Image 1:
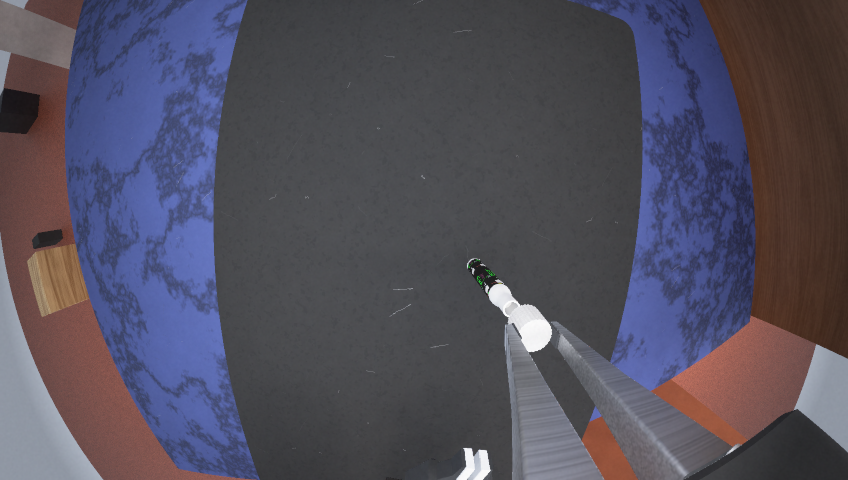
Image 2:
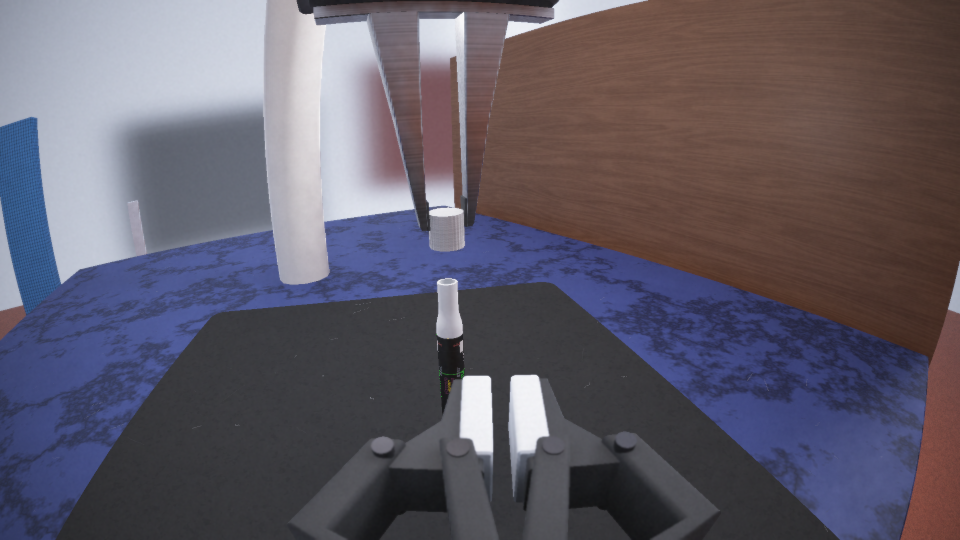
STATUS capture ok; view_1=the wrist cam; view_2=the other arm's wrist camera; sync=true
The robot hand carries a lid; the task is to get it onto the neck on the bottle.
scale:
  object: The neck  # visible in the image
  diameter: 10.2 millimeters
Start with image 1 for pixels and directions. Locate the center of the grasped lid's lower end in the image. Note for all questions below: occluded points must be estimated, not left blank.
(524, 319)

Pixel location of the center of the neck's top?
(511, 309)

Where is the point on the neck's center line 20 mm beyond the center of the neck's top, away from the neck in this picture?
(523, 322)

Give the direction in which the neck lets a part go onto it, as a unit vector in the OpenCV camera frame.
[-0.03, -0.13, 0.99]

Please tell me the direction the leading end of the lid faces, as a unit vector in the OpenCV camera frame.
[0.00, -0.21, 0.98]

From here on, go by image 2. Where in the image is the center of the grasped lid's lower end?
(447, 245)

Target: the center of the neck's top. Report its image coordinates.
(447, 281)

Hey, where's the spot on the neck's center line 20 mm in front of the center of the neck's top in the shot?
(445, 243)

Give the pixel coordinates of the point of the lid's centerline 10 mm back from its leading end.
(446, 226)

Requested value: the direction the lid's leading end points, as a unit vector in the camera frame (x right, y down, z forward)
[0.03, 0.92, 0.39]

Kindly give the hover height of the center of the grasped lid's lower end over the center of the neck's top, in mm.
18.4

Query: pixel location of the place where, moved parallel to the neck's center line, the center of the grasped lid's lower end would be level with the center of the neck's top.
(448, 280)

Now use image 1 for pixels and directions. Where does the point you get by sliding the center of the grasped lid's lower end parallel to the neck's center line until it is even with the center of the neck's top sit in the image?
(513, 307)

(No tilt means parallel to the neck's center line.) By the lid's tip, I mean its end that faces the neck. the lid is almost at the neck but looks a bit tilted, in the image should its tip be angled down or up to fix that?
its tip should be angled down.
